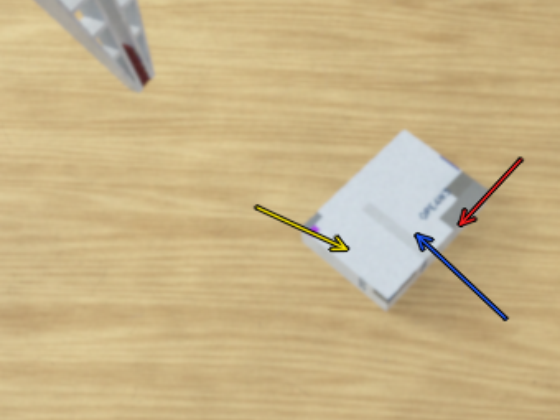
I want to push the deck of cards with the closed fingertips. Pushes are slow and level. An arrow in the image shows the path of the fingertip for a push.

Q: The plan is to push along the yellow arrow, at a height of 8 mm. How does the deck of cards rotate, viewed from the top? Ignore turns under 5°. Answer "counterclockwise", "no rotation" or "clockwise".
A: counterclockwise
